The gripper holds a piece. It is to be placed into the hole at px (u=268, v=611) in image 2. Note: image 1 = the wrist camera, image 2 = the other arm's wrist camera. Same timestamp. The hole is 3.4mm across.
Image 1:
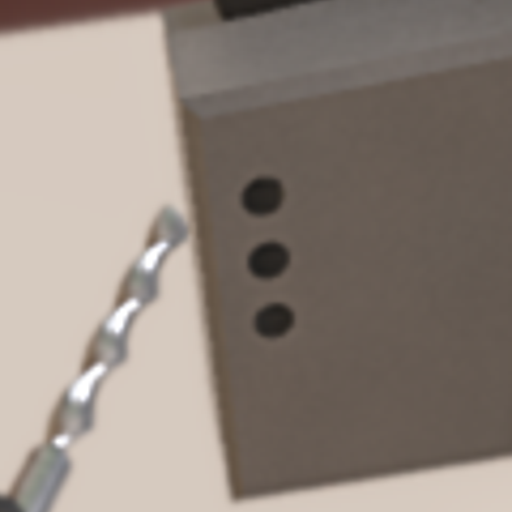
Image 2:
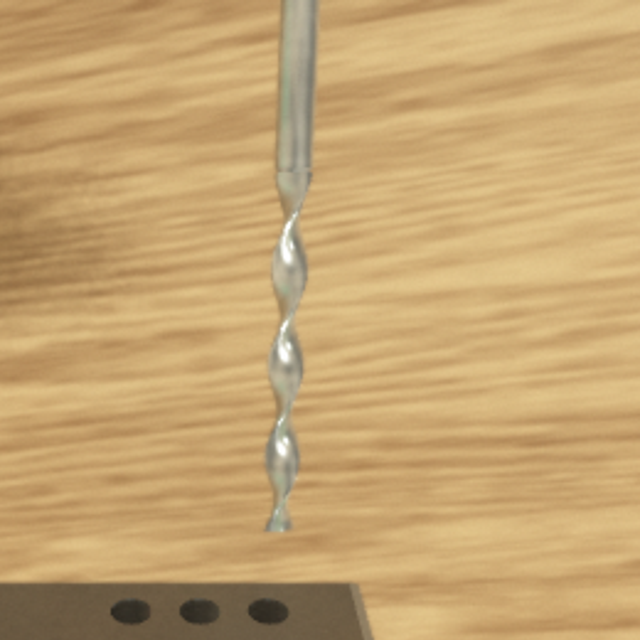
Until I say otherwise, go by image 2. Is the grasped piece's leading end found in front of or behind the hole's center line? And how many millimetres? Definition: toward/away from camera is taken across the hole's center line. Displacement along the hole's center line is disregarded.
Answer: 7 mm behind

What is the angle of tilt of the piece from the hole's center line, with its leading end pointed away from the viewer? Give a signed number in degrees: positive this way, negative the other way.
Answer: -21

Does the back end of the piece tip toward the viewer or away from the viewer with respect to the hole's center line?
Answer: away
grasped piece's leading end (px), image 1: x=175, y=220
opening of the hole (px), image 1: x=262, y=196
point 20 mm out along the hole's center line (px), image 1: x=304, y=342
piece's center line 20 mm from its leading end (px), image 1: x=92, y=380
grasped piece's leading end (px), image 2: x=279, y=529
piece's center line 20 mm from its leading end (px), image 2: x=288, y=285
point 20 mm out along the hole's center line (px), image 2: x=291, y=391
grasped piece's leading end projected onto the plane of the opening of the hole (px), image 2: x=275, y=561
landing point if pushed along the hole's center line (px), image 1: x=171, y=198
